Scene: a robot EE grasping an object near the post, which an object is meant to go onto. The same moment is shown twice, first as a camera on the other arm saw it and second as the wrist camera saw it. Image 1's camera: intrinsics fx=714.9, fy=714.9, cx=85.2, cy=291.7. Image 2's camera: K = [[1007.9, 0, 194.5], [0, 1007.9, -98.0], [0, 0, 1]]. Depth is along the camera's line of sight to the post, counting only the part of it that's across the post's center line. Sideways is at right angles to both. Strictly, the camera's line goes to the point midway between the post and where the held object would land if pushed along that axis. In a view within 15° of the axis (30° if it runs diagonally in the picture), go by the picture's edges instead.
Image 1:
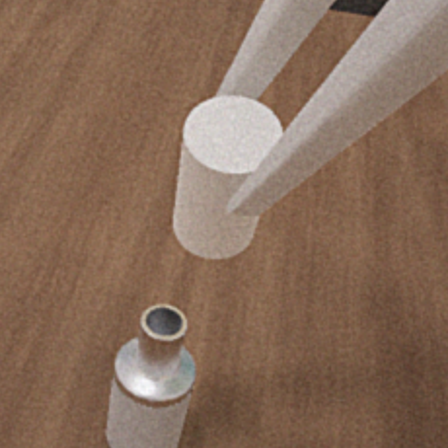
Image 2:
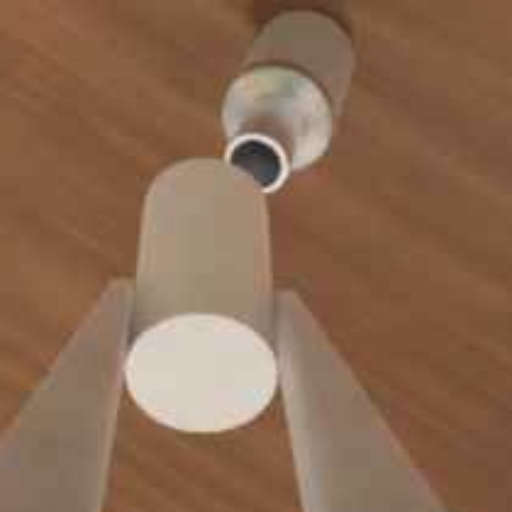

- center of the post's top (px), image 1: (164, 321)
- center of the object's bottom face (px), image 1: (213, 224)
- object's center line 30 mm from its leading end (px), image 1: (233, 133)
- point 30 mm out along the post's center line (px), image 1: (181, 231)
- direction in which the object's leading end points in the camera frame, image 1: [0.04, 0.45, 0.89]
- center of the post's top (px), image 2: (255, 164)
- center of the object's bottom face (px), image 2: (205, 208)
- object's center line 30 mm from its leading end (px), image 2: (201, 373)
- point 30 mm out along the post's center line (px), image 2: (212, 258)
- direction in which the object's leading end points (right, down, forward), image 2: [0.03, -0.35, 0.94]
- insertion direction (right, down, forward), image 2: [0.26, -0.21, 0.94]
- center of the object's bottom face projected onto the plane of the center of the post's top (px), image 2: (250, 122)
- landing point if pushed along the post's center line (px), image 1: (192, 313)
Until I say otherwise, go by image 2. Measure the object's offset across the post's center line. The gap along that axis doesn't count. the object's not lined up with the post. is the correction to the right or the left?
to the right
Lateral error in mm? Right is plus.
-3.9 mm
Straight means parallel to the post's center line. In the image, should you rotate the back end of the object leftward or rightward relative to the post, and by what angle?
Leftward, 16°
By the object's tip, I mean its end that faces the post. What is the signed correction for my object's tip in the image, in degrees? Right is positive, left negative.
16°
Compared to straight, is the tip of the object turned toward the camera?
Yes
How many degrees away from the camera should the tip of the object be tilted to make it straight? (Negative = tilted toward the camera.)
2°
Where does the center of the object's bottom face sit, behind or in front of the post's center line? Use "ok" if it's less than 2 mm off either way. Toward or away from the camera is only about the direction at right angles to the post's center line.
in front
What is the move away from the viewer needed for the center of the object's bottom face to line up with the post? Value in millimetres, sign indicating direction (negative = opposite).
6.5
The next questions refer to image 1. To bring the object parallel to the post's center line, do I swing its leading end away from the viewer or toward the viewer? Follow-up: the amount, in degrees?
toward, 16°
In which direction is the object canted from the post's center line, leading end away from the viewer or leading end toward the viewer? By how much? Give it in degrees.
away, 16°
